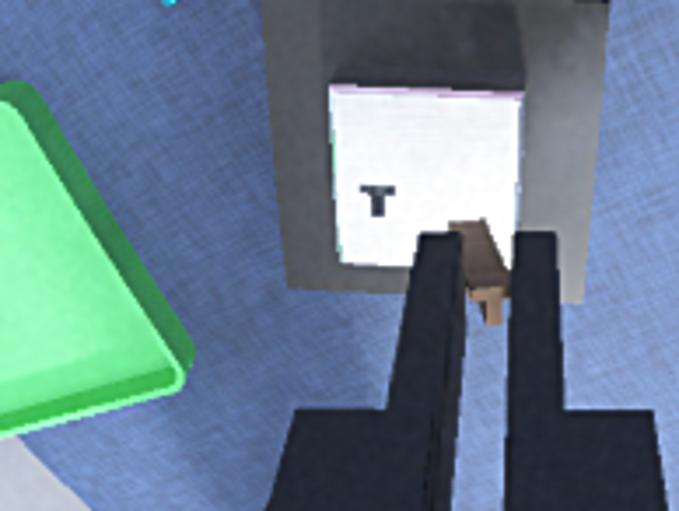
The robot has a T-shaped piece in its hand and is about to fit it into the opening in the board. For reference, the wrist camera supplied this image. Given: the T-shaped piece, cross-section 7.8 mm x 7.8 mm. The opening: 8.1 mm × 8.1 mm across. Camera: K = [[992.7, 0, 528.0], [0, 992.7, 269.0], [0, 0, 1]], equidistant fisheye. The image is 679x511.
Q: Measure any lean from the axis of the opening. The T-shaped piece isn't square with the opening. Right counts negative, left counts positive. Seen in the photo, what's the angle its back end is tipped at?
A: -13°

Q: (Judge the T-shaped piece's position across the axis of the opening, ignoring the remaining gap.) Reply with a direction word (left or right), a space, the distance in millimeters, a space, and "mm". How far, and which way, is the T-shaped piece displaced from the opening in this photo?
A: right 19.6 mm

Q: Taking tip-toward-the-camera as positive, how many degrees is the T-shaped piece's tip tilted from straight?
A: -8 degrees

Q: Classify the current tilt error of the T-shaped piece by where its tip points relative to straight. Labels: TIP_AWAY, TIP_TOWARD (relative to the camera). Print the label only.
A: TIP_AWAY

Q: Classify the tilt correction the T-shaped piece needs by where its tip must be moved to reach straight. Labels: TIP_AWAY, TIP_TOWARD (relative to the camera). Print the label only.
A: TIP_TOWARD

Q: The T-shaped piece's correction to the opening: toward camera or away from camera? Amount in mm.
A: Away from camera, 8.6 mm.

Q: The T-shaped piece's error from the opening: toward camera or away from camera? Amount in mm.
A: Toward camera, 8.6 mm.

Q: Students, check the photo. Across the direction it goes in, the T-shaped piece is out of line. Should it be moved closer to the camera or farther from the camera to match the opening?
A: Farther
